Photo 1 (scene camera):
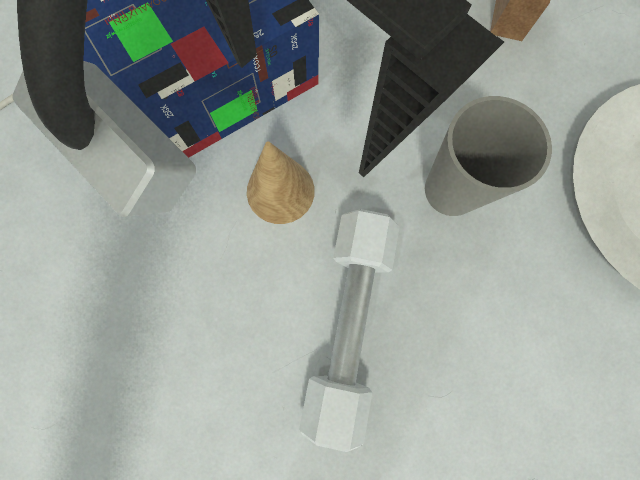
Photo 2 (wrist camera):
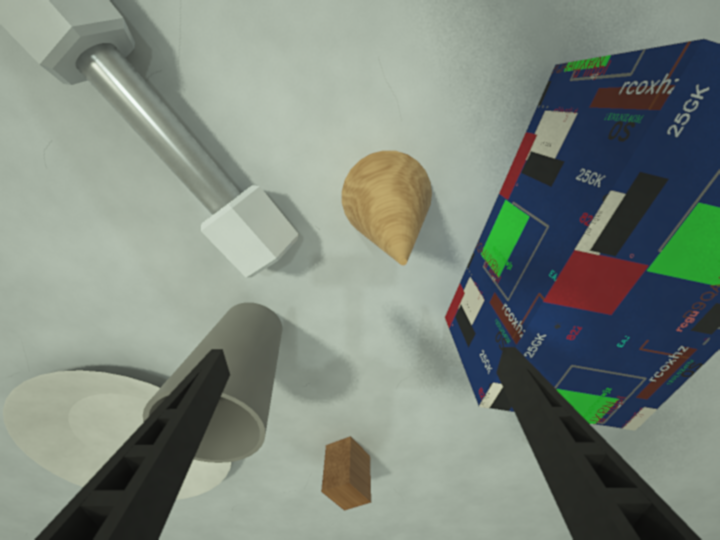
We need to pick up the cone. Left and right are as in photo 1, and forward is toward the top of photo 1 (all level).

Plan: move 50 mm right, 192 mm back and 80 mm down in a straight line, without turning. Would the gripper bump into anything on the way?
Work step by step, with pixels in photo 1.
Path of the gripper's tip: (306, 112) to (374, 405)
Height above the table: 144 mm to 64 mm
Nothing is in the way.
Answer: No
